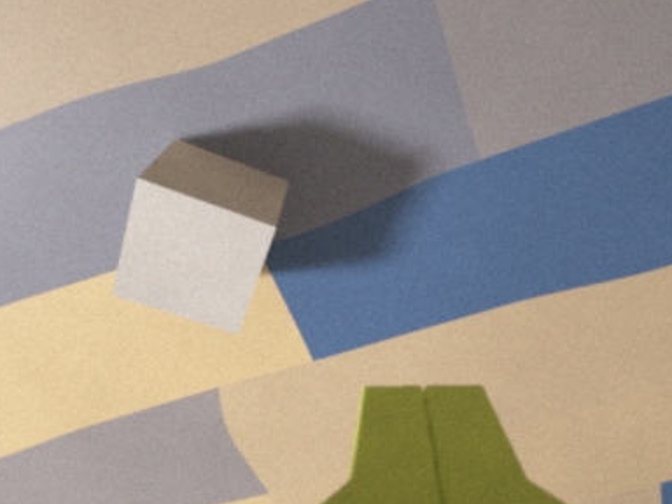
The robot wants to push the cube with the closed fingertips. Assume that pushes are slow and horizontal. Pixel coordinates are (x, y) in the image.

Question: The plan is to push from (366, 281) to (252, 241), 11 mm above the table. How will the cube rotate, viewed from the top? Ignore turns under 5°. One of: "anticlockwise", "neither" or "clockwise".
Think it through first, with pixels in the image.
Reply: In the image, it goes mostly left.
The center of mass is at (206, 234). Projected to the push's height, it's at (210, 226).
The push's line passes through the center of mass.
Pushing left, through the center of mass, slides it with almost no turn.
Answer: neither
